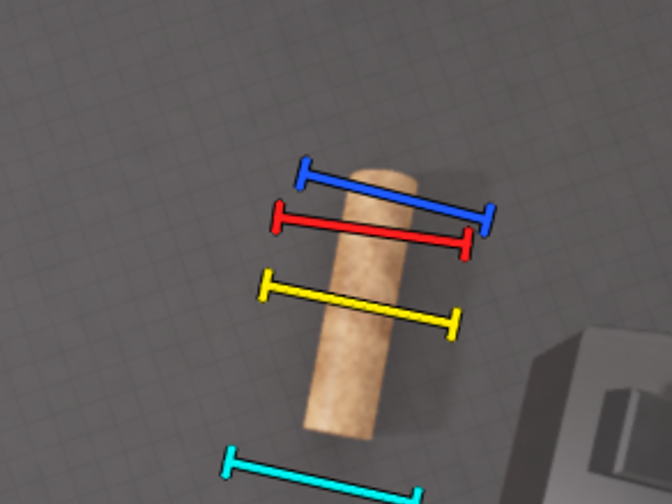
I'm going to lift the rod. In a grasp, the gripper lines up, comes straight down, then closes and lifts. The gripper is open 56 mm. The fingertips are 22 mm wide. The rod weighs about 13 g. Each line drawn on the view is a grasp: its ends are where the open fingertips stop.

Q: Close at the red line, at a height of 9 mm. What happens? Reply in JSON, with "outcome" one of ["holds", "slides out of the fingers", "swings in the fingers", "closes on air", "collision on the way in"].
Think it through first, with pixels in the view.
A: Open fingertips: (277, 217) and (466, 244)
Way in: clear.
The fingers overlap it by 10 mm from their tips.
Width at the pads: 19 mm
Once gripped, the pads press on it head-on.
Weight: about 13 g
Center of mass: (360, 306), 23 mm horizontally from the middle of where it's gripped
The pads can hold that.
Answer: {"outcome": "holds"}
